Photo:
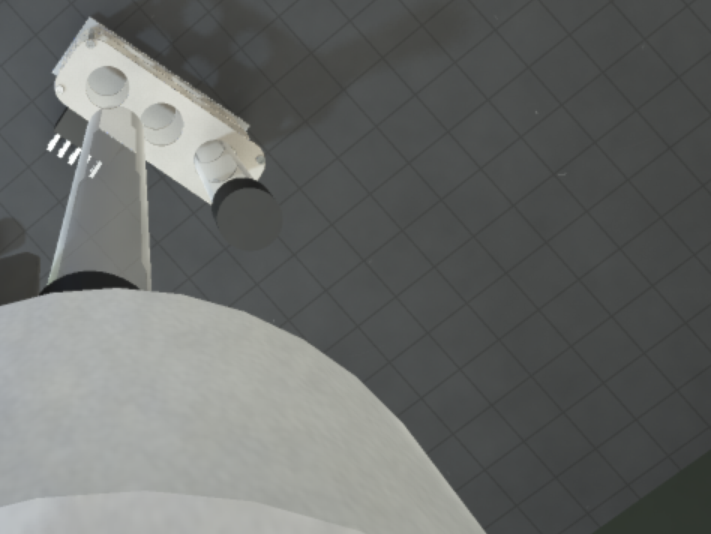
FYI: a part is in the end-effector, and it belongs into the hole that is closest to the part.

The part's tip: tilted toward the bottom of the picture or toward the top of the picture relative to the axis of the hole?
up

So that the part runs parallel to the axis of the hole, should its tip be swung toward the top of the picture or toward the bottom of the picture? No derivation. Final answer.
down

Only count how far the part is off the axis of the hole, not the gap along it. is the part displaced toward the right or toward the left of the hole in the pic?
toward the right

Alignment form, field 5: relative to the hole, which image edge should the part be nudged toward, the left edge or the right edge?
Left edge

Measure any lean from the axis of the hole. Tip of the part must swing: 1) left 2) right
1
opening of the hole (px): (107, 87)

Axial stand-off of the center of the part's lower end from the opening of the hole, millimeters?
Can't tell exactly from nearly end-on: probably 76 to 108 mm. A side view would settle it.
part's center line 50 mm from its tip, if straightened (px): (119, 180)
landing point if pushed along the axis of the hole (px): (111, 86)
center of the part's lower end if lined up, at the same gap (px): (109, 133)
